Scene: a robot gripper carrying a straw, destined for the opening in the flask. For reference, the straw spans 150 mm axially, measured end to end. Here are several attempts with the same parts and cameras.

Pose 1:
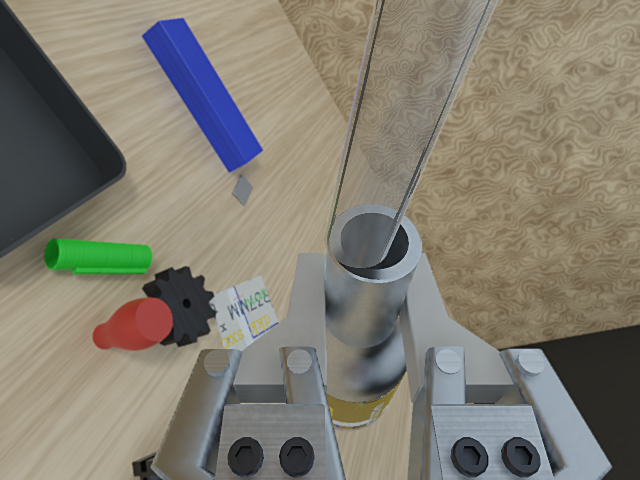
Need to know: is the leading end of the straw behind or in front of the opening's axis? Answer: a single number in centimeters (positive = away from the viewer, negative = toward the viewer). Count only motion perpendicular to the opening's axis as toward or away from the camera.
-0.4
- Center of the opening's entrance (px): (374, 239)
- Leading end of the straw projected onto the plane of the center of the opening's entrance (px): (354, 256)

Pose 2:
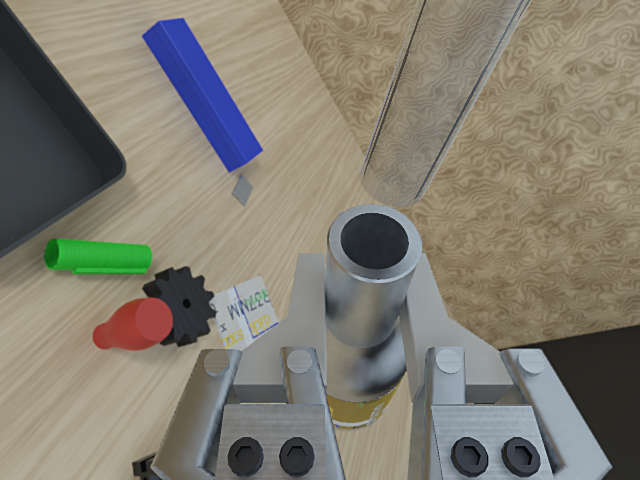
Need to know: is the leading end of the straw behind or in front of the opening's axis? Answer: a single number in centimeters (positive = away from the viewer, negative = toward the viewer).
+0.4
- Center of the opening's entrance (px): (374, 239)
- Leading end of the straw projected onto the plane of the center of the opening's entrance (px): (383, 224)
